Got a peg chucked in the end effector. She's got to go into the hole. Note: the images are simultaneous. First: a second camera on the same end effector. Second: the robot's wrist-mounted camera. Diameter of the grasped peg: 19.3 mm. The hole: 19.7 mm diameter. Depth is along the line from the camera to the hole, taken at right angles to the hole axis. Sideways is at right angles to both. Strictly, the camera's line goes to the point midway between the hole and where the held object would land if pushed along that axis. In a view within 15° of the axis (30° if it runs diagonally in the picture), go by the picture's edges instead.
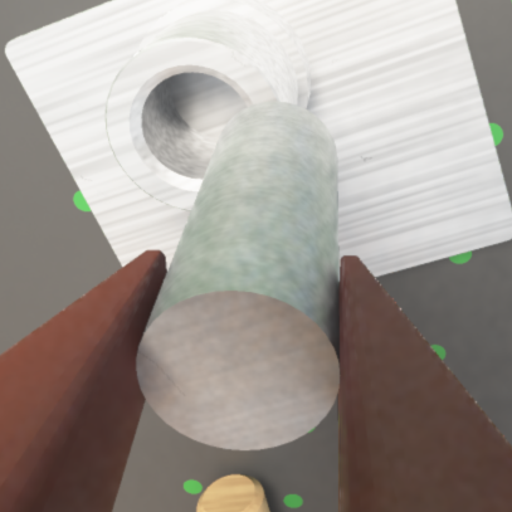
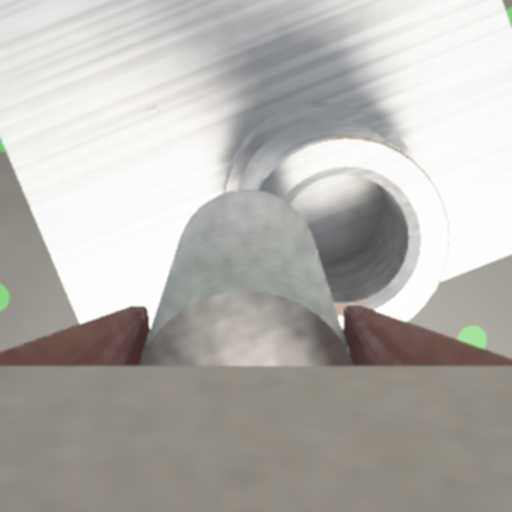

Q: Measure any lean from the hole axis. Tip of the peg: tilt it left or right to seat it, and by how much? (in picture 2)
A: Left by 2°
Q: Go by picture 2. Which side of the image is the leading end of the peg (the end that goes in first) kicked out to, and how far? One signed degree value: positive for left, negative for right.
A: -2°
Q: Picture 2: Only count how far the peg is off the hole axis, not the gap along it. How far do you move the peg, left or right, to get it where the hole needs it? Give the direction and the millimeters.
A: 15.3 mm right
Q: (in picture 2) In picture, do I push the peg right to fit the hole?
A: Yes
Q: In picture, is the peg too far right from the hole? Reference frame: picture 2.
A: No
